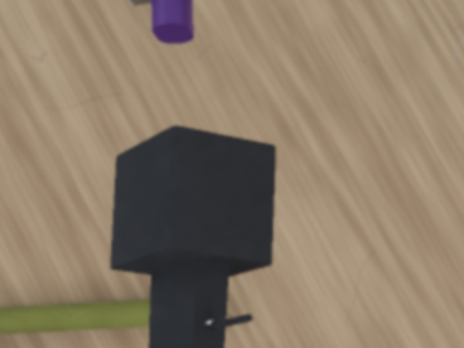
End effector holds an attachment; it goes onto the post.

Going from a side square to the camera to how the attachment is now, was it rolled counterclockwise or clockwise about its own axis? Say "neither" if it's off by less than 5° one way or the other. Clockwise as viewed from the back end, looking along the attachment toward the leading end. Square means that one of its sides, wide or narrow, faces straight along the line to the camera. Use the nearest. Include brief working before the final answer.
Across its leading end, its midline runs from (141, 140) to (244, 160)
Square to the camera, that would run from (135, 148) to (252, 153)
So it's rolled about 28° clockwise
Final answer: Clockwise
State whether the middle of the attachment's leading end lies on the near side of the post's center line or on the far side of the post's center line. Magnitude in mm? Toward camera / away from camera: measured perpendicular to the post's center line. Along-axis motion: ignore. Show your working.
Leading end at (194, 150), post at (172, 33)
Gap along the axis ≈ 10.0 mm
Pushed straight on, it lands at (192, 76)
Its miss has a component of 43.3 px to the far side
Scale that way ≈ 2.84 px/mm
Offset = 43.3 / 2.84 = 15.2 mm
Final answer: Far side, 15.2 mm
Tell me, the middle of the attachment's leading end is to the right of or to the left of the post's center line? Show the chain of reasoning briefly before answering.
Leading end at (194, 150), post at (172, 33)
Gap along the axis ≈ 10.0 mm
Pushed straight on, it lands at (192, 76)
Its miss has a component of 18.1 px right
Scale that way ≈ 7.98 px/mm
Offset = 18.1 / 7.98 = 2.3 mm
Final answer: Right
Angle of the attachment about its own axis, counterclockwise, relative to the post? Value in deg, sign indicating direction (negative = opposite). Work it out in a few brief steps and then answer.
Across its leading end, its midline runs from (141, 140) to (244, 160)
Matched to the post, that would run from (138, 152) to (251, 149)
So it's rolled about 42° clockwise
Final answer: -42
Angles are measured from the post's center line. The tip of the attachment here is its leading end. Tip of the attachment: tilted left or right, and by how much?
Right by 4°
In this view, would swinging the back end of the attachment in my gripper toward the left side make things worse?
Yes
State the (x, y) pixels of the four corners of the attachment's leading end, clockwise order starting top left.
(113, 155), (173, 123), (279, 145), (212, 174)
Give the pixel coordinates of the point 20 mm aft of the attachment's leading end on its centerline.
(187, 302)
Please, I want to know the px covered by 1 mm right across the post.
8.4
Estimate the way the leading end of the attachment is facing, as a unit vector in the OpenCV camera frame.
[0.04, -0.99, 0.13]
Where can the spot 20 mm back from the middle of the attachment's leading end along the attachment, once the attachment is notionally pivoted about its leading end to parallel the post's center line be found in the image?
(198, 302)
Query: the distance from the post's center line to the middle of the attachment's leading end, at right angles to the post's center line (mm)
15.4 mm
